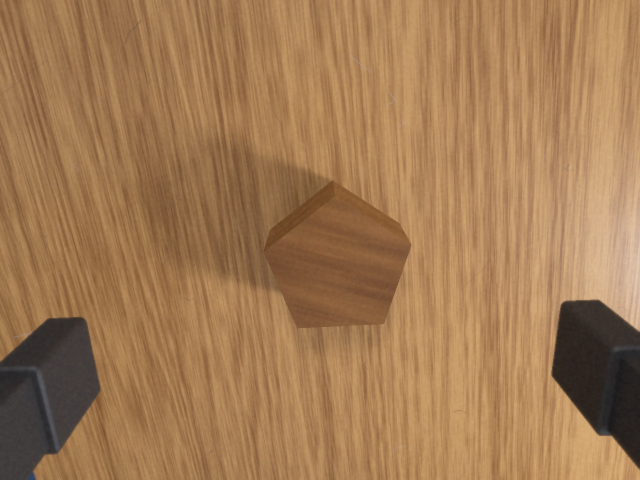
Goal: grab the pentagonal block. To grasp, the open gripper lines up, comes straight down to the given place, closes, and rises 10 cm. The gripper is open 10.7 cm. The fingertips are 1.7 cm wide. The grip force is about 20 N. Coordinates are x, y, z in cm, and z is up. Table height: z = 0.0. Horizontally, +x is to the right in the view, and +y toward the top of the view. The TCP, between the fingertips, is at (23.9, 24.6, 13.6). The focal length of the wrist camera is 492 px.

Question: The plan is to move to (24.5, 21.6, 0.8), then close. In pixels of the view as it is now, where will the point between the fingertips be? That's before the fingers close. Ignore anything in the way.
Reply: (330, 263)

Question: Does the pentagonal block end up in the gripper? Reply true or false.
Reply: true
